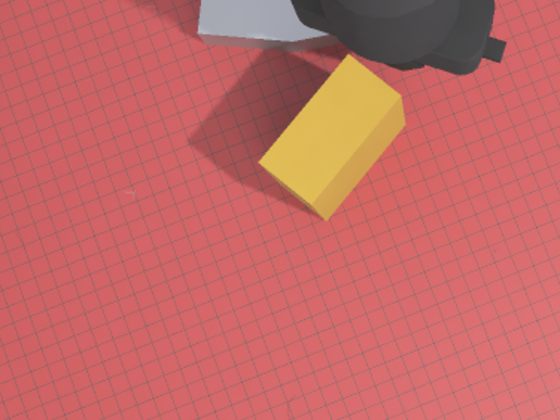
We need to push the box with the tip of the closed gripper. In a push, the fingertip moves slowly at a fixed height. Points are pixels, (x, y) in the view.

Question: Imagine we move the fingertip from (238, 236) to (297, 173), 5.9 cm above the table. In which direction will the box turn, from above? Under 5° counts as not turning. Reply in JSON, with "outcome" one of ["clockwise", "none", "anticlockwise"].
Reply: {"outcome": "none"}
